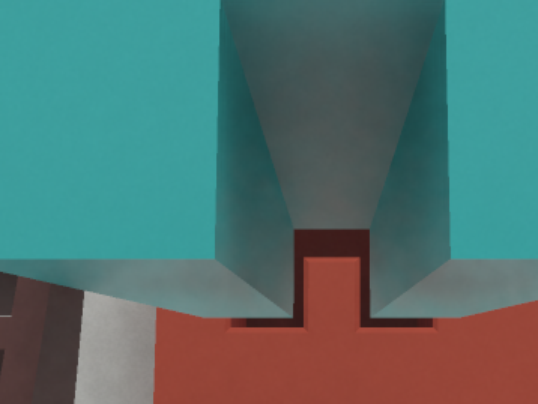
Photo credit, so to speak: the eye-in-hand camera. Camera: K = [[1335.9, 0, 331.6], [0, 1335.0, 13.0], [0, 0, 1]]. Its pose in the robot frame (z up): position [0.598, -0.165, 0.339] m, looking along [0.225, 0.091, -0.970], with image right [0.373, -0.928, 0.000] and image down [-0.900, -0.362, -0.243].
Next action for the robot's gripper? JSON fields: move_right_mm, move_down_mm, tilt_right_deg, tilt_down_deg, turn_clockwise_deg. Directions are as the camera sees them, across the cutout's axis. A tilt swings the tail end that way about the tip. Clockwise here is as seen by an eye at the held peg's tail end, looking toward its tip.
{"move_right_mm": 0.0, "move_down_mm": 0.2, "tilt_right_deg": 0, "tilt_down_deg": 0, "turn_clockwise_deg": 0}
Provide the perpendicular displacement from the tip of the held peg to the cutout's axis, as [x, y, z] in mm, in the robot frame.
[-0.2, 0.0, 0.0]
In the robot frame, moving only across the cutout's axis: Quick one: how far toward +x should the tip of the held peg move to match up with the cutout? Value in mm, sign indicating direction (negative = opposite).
-0.2
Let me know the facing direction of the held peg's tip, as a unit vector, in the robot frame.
[0.00, 0.00, -1.00]
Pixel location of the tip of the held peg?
(331, 191)
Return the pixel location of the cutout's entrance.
(331, 224)
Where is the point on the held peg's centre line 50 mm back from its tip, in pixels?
(331, 142)
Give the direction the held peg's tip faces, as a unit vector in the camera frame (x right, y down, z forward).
[0.00, 0.24, 0.97]
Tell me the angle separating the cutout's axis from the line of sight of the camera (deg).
5.1°
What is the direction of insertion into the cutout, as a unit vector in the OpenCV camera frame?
[0.00, 0.24, 0.97]
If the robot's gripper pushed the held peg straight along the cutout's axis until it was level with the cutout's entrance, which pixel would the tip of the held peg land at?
(331, 223)
